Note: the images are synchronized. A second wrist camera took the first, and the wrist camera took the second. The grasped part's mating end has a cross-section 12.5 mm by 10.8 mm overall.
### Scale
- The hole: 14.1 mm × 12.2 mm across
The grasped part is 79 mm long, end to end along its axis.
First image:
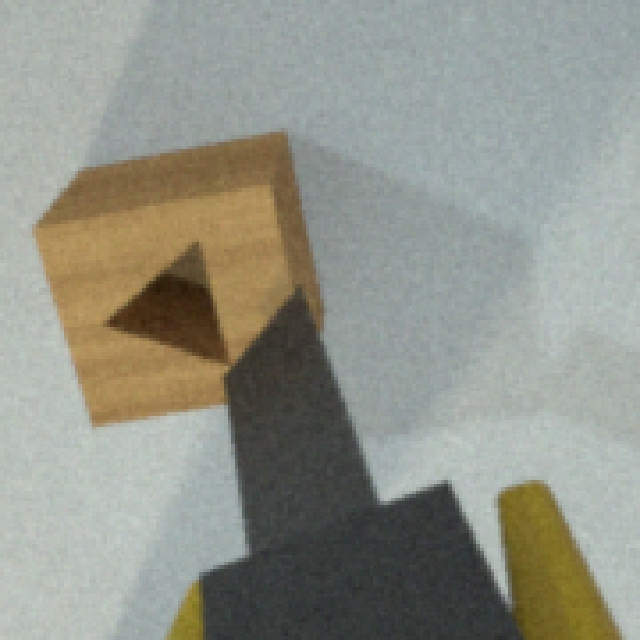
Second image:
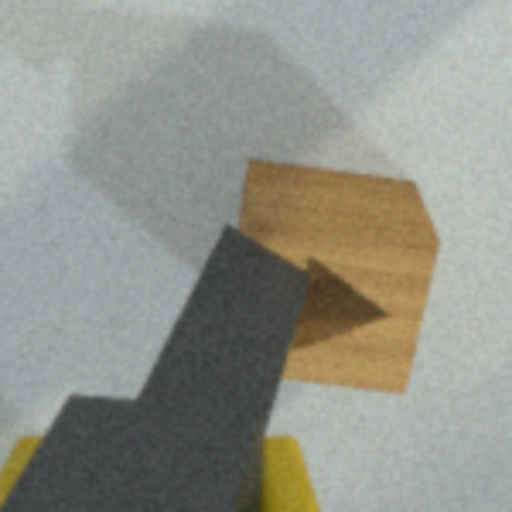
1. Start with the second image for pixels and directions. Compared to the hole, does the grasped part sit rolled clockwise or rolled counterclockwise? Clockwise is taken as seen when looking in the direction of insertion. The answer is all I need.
Counterclockwise
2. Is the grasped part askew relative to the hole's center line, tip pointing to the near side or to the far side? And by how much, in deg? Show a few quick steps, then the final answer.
Tip at (255, 270)
50 mm back along its center line: (179, 457)
If it were straight, that would be at (265, 474)
The difference has a component of 22.5 px to the near side
At about 9.49 px/mm, that's 22.5 / 9.49 = 2.4 mm
Its rear end leans asin(2.4 / 50) = 3° that way, so its tip points to the far side
Final answer: Far side, 3 degrees
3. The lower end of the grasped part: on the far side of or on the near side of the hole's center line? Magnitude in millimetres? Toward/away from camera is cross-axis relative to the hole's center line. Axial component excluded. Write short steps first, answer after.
The second image: tip at (255, 270), hole at (330, 308)
The first image: tip at (288, 349), hole at (177, 311)
Let g be the gap along the axis, d the offset away from the second image's camera, and s the offset to the right in the second image
s ≈ -9.0 mm
In the second image it looks -6.4 mm out along the axis: 0.41 g + 0.91 d + 0.06 s = -6.4
In the first image it looks -0.8 mm out along the axis: 0.36 g - 0.59 d + 0.72 s = -0.8
Solving: g = 3.0 mm, d = -7.8 mm
Final answer: Near side, 7.8 mm
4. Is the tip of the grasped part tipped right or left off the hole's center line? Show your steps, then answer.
Tip at (255, 270)
50 mm back along its center line: (179, 457)
If it were straight, that would be at (265, 474)
The difference has a component of 83.7 px left
At about 10.91 px/mm, that's 83.7 / 10.91 = 7.7 mm
Its rear end leans asin(7.7 / 50) = 9° that way, so its tip points right
Final answer: Right
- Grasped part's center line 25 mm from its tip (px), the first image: (315, 447)
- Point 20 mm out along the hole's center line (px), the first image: (146, 385)
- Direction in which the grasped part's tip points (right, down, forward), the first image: [-0.14, -0.43, 0.89]
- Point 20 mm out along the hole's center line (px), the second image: (342, 376)
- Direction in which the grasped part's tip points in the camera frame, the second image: [0.15, -0.39, 0.91]
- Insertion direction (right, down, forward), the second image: [-0.01, -0.42, 0.91]
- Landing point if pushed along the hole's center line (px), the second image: (254, 260)
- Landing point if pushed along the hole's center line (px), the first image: (290, 338)
